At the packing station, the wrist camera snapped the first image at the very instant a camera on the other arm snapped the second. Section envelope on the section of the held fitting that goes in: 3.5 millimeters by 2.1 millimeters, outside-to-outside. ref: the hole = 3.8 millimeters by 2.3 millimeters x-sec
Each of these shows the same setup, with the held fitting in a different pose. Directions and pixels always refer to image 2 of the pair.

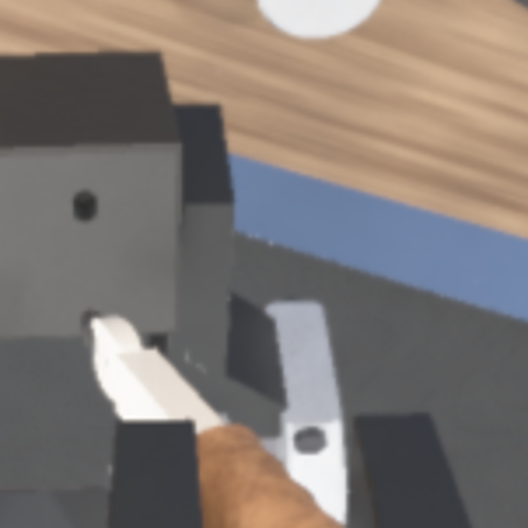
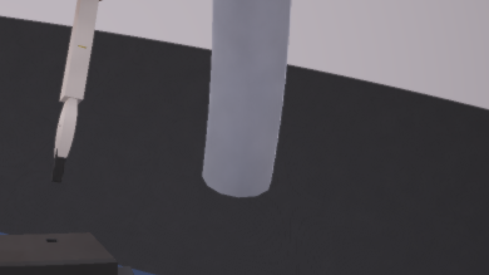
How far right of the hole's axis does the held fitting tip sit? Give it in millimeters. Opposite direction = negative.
0.8
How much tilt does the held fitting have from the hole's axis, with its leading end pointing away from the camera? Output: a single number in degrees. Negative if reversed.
-14
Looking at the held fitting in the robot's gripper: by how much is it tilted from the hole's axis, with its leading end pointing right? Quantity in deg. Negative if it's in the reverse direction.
-11
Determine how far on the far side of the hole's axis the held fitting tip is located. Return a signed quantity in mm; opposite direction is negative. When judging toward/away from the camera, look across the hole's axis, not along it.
-6.5
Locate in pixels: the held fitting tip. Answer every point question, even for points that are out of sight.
(56, 181)

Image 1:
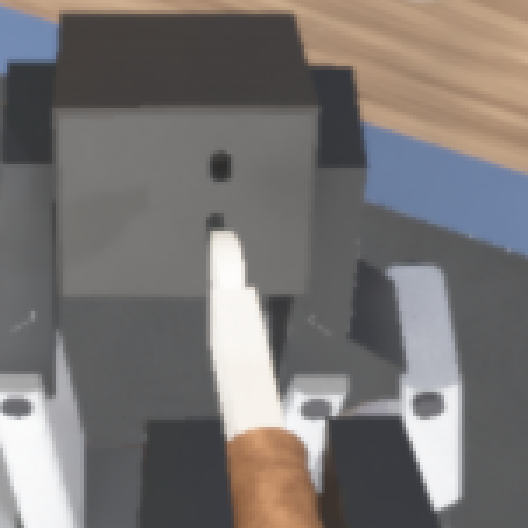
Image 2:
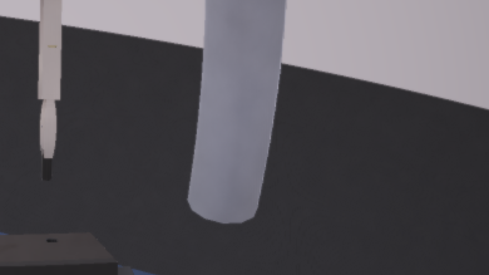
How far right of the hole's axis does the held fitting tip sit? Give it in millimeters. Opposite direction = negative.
-1.3
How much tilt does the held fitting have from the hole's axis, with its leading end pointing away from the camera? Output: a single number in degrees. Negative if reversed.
0
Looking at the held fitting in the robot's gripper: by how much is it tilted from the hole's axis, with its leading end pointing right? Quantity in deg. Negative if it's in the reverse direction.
-2
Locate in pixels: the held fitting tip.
(46, 179)

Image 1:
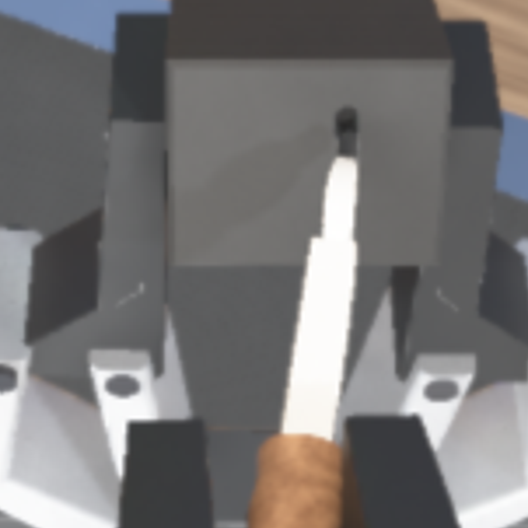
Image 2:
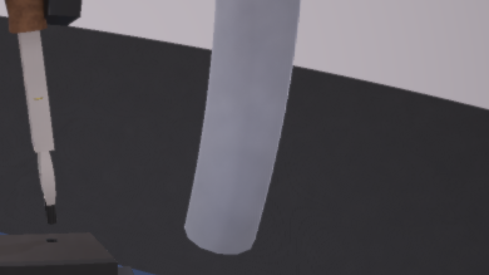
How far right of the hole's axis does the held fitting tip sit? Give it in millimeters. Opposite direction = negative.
-0.1
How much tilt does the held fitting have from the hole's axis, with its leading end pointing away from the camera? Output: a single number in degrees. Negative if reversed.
14
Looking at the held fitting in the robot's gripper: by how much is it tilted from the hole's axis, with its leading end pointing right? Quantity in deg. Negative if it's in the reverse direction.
6
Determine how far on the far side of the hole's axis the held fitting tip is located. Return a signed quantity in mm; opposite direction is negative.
0.0
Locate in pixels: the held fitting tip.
(51, 221)
